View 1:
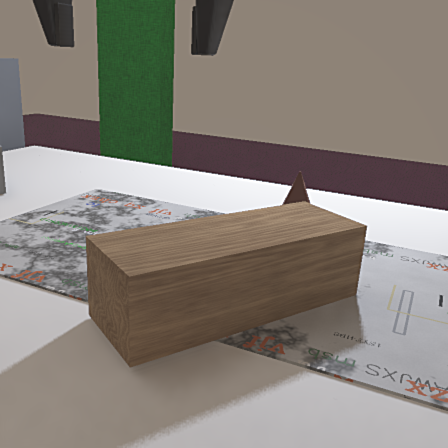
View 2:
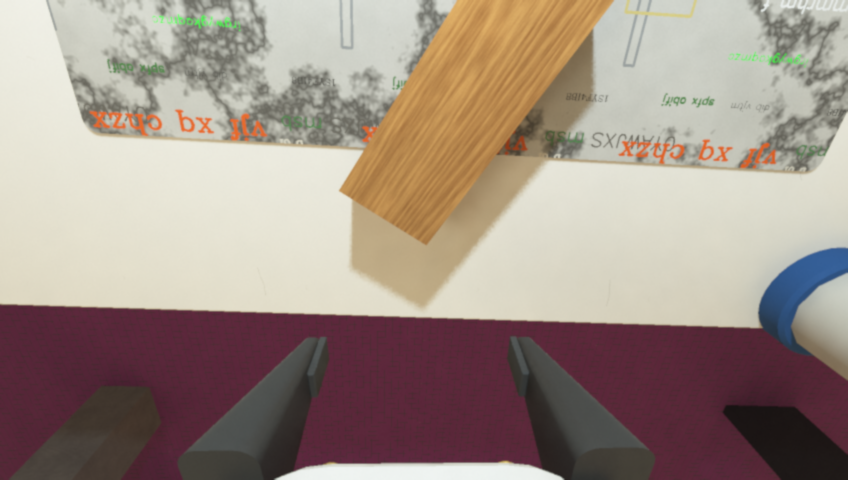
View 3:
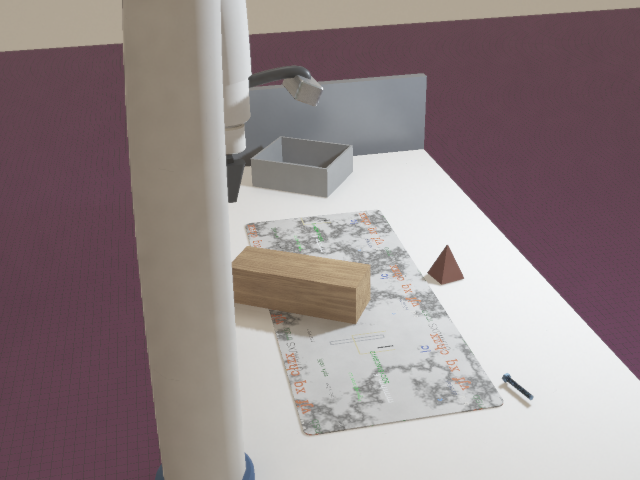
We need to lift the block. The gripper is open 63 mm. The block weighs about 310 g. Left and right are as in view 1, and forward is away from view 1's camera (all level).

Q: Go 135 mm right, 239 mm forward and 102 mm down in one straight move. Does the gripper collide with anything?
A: No
